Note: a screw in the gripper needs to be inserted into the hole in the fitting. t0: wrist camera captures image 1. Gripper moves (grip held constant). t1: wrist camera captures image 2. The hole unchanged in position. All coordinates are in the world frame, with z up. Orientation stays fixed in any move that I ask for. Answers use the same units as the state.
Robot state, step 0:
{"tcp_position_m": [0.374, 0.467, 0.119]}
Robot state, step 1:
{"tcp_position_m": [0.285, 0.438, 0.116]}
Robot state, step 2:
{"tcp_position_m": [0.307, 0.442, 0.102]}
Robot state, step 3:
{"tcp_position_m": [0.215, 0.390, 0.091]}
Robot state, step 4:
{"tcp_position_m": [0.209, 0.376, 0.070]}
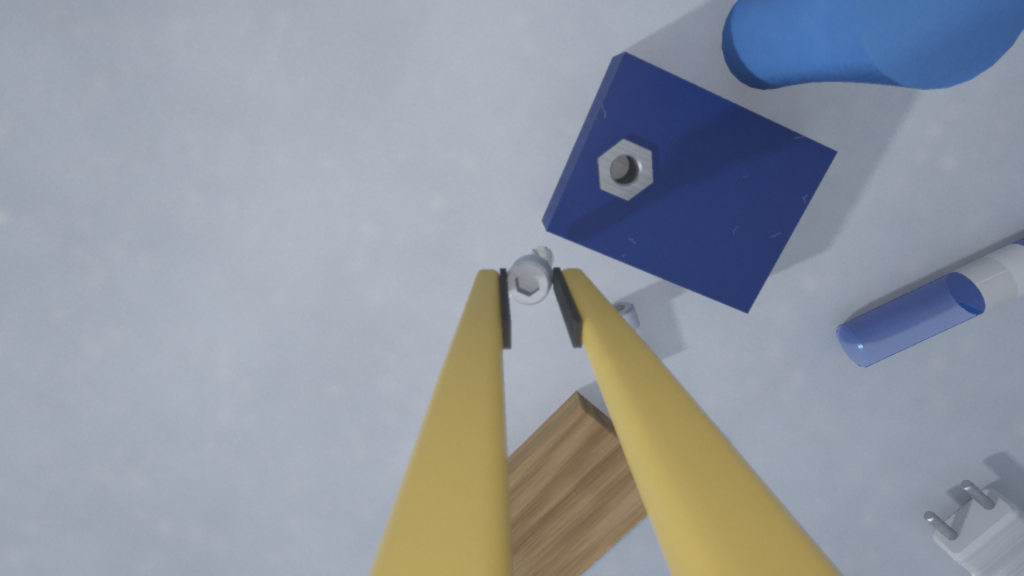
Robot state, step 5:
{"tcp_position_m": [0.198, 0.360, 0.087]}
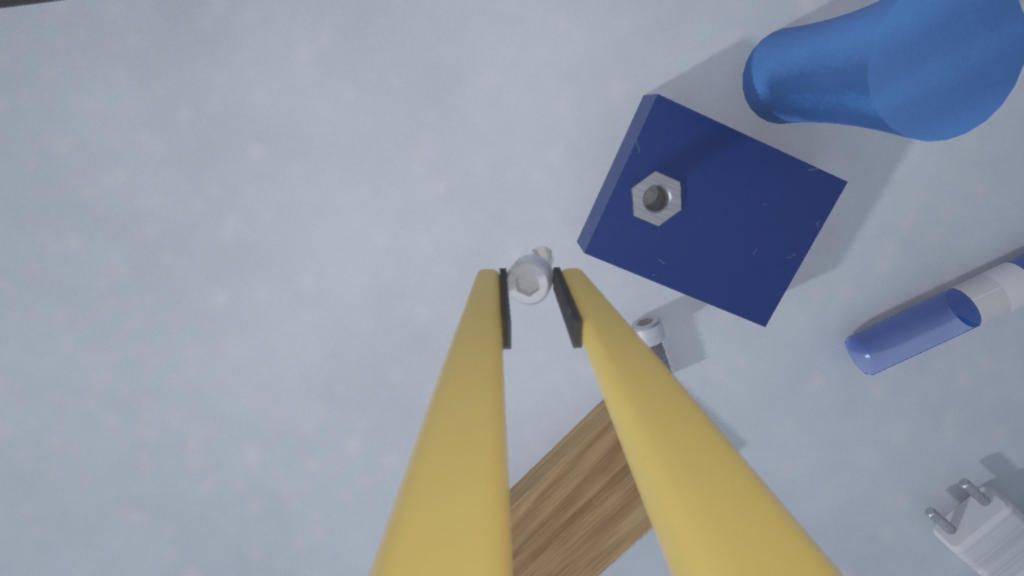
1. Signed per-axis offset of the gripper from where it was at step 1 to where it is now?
[-0.087, -0.078, -0.029]

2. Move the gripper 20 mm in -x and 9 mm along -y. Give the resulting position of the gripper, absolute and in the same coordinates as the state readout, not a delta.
[0.178, 0.351, 0.087]
